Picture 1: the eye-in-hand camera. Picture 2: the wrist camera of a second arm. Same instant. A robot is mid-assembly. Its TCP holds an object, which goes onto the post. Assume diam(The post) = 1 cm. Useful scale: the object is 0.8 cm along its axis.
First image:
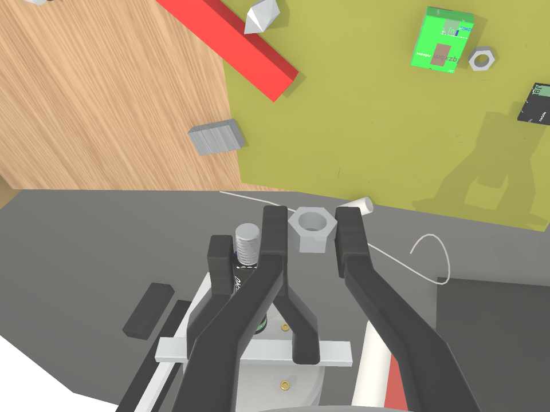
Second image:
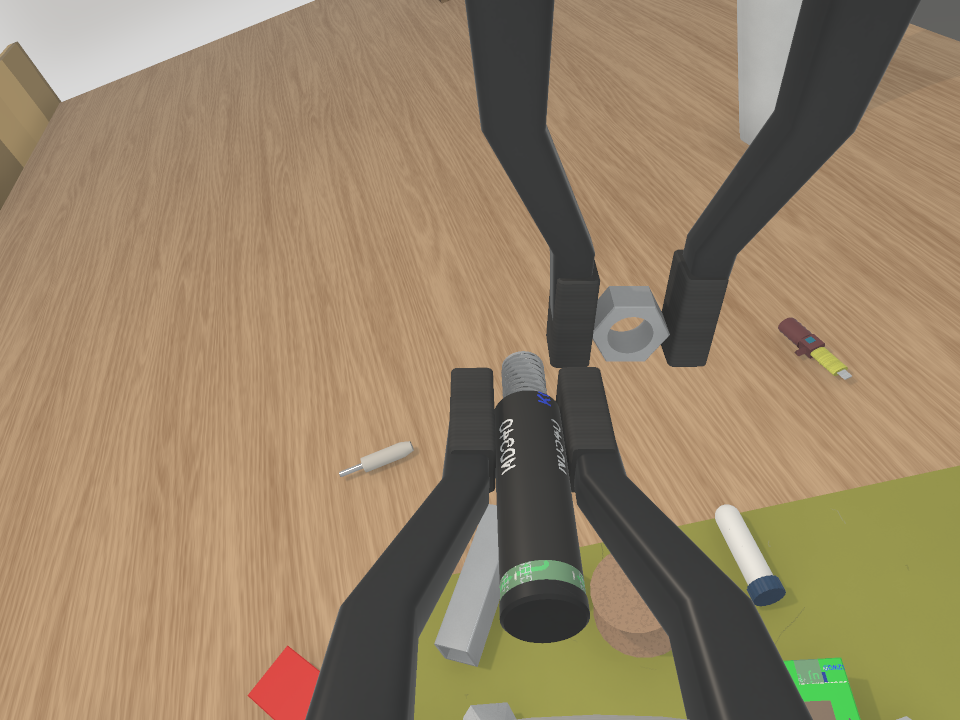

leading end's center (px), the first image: (310, 237)
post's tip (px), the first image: (247, 230)
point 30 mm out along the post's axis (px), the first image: (243, 168)
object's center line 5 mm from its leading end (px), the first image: (311, 228)
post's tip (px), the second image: (522, 366)
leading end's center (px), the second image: (630, 335)
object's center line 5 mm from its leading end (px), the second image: (626, 322)
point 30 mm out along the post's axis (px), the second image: (515, 293)
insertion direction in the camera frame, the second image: [0.01, 0.64, -0.77]
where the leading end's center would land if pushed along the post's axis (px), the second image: (632, 344)
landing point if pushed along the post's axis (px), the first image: (310, 243)
